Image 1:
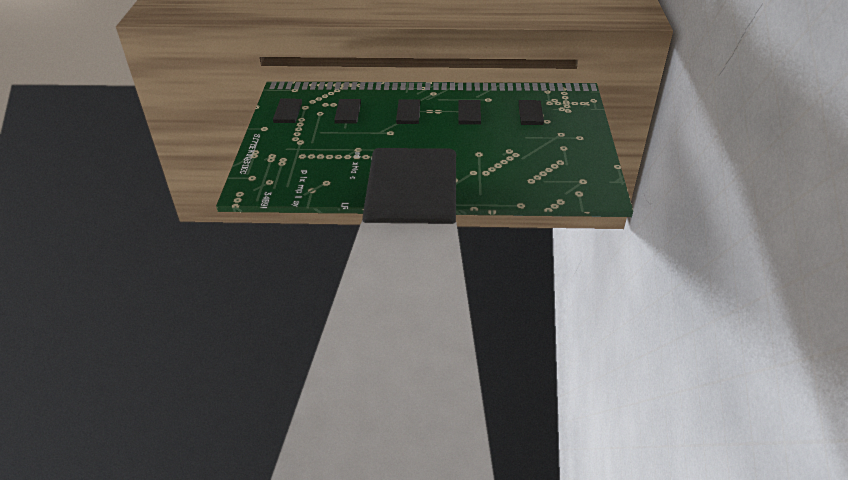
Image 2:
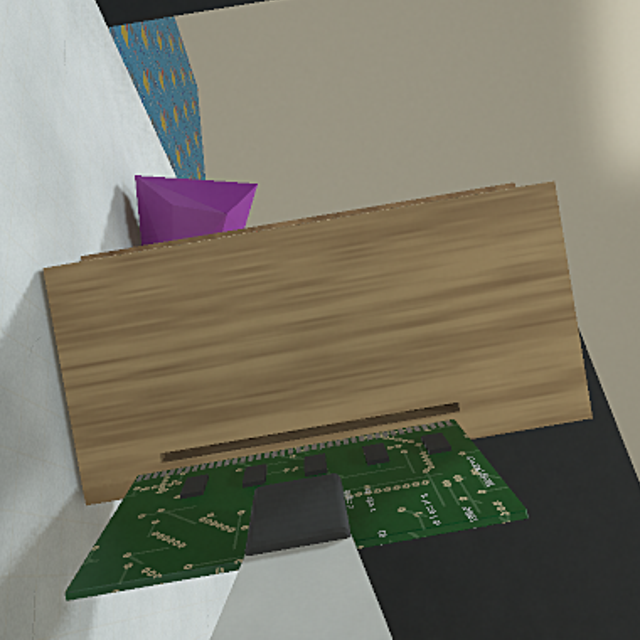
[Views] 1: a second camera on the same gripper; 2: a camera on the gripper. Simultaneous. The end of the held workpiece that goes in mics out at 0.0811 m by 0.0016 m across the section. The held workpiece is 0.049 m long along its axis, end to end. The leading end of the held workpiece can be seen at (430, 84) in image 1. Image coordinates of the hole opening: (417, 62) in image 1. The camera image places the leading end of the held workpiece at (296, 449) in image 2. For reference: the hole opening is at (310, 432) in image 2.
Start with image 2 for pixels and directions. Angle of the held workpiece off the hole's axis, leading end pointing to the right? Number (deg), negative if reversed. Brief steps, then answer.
Leading end at (296, 449)
10 mm back along its center line: (296, 465)
If it were straight, that would be at (296, 465)
The difference has a component of 0.0 px to the right
At about 4.24 px/mm, that's 0.0 / 4.24 = 0.0 mm
Its rear end leans asin(0.0 / 10) = 0° that way
Answer: 0
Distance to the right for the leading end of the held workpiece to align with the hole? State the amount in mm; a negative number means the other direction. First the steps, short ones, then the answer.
Leading end at (296, 449), hole at (310, 432)
Gap along the axis ≈ 10.9 mm
Pushed straight in, it lands at (296, 434)
Its miss has a component of 13.2 px to the left
Scale that way ≈ 3.69 px/mm
Offset = 13.2 / 3.69 = 3.6 mm
Answer: 3.6
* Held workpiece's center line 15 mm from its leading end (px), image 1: (428, 117)
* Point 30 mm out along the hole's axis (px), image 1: (411, 127)
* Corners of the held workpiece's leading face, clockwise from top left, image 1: (274, 80), (589, 82), (588, 88), (275, 86)
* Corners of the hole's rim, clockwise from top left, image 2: (162, 453), (455, 402), (456, 412), (164, 462)
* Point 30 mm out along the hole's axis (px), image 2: (313, 479)
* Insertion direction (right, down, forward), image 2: [-0.01, -0.02, 1.00]
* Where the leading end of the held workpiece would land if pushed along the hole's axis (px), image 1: (431, 63)
